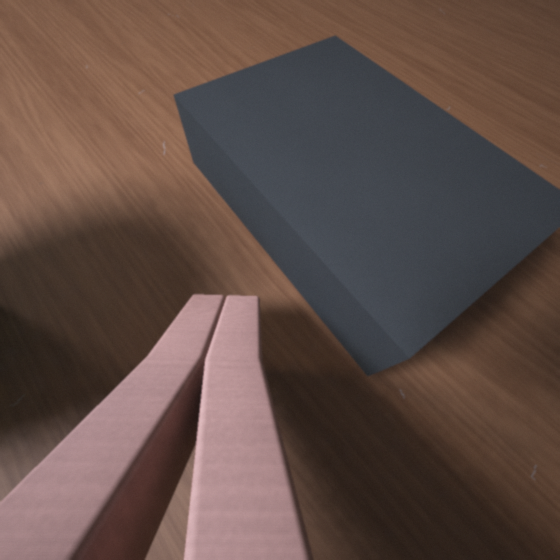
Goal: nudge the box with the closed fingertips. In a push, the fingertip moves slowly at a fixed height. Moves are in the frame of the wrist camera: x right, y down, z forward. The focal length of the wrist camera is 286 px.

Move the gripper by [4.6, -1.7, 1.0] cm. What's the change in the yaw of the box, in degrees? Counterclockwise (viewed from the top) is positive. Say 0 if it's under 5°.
22
